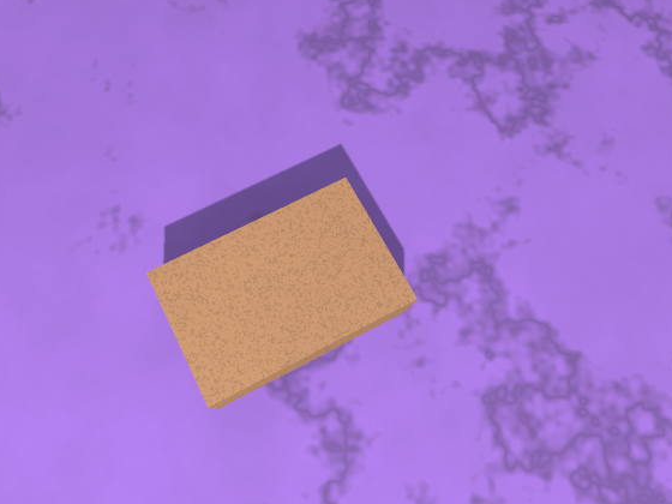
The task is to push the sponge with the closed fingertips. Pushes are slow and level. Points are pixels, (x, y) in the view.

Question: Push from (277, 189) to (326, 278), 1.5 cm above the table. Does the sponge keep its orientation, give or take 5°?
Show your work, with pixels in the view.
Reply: In the view, it goes mostly down.
The center of mass is at (282, 293).
The push's line passes right of the center of mass.
Pushing down, right of the center of mass, turns it clockwise.
Answer: No.
